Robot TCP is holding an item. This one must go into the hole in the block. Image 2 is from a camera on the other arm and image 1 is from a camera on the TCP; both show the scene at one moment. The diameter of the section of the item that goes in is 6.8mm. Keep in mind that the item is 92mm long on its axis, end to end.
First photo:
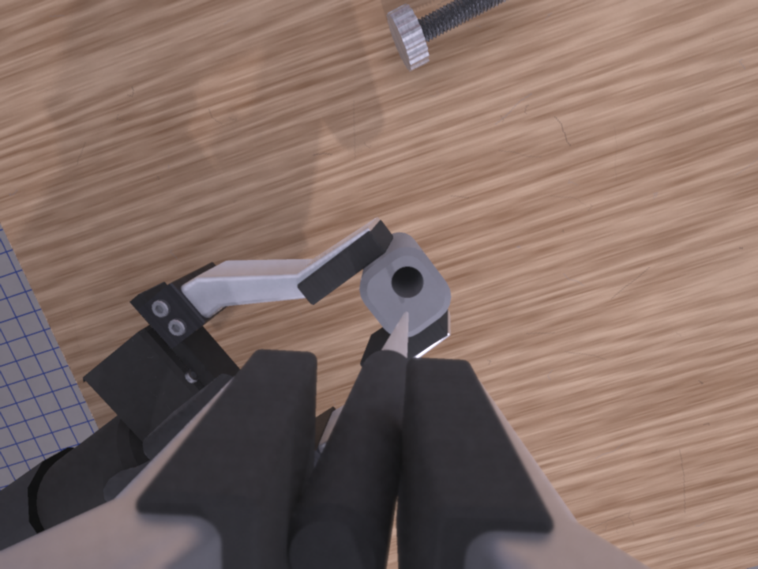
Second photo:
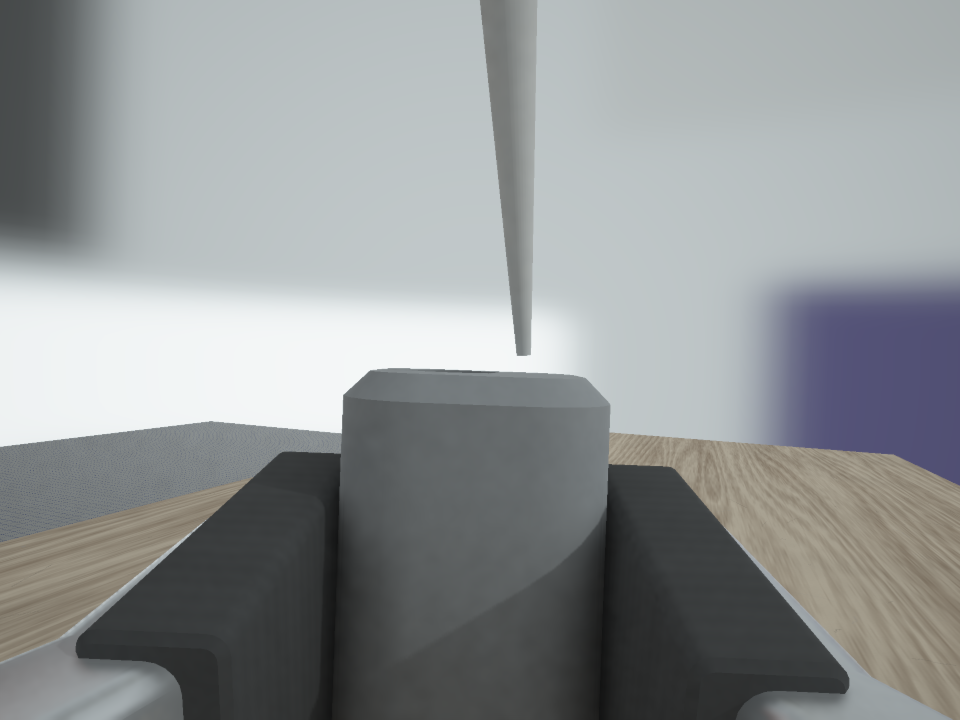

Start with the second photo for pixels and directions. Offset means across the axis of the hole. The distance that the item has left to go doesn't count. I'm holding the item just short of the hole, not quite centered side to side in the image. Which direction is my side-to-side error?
Rightward.
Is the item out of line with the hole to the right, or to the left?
right
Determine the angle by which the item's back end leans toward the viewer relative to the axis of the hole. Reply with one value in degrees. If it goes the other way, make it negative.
5.5
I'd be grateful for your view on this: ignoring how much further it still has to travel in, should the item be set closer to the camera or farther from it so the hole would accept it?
farther
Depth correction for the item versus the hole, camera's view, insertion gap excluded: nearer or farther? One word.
farther
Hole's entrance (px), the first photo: (407, 282)
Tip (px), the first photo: (406, 313)
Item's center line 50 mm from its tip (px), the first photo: (385, 381)
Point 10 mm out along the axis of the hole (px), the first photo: (409, 289)
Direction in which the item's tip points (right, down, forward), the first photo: [0.13, -0.18, 0.97]
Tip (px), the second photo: (523, 355)
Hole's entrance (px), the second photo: (453, 371)
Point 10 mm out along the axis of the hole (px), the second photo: (457, 273)
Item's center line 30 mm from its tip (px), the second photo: (509, 13)
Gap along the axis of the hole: 2 mm
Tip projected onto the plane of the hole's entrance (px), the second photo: (523, 375)
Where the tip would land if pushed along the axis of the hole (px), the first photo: (405, 312)
